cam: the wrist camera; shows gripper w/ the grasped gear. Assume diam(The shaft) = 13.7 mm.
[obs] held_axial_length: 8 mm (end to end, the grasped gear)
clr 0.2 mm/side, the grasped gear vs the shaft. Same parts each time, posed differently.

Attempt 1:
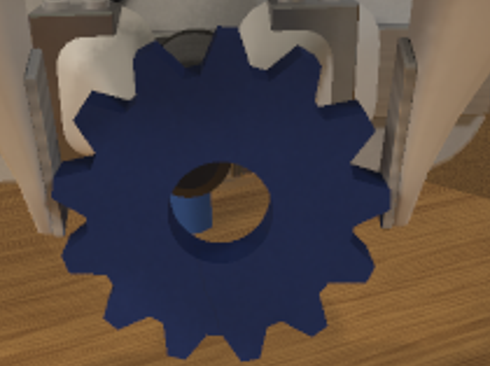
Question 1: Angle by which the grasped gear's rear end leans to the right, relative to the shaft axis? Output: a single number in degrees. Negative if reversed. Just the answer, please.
0.0
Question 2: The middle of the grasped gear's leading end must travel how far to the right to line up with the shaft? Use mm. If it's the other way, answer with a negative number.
-4.9
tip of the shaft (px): x=187, y=158
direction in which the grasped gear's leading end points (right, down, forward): [0.03, -0.48, 0.88]

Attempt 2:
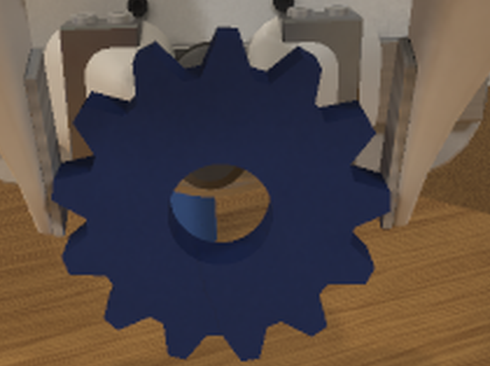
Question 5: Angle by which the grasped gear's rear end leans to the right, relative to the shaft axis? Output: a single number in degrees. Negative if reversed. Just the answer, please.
0.2
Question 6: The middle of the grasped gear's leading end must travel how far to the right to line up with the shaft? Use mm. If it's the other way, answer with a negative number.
-1.5
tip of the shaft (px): x=210, y=152
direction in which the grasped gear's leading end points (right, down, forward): [0.02, -0.50, 0.86]

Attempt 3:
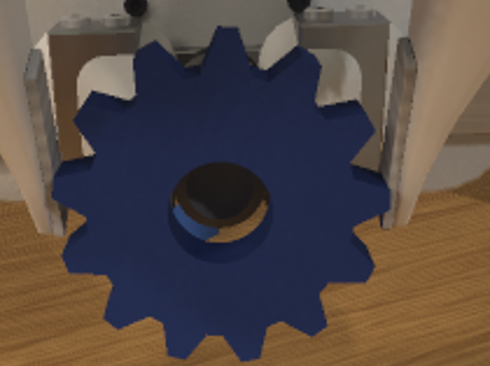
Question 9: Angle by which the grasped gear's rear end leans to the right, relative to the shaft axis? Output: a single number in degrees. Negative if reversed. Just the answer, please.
0.0
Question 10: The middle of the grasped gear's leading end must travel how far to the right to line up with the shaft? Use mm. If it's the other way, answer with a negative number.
0.0
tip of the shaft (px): x=219, y=187
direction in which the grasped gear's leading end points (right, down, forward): [0.03, -0.48, 0.88]

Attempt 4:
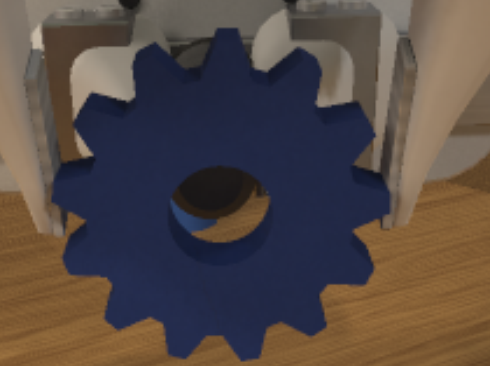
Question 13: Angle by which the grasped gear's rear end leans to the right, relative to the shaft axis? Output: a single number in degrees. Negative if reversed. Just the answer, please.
0.1
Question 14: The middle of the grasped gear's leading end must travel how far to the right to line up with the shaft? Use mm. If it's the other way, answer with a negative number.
-1.4
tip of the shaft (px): x=210, y=179
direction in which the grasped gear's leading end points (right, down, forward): [0.02, -0.52, 0.85]
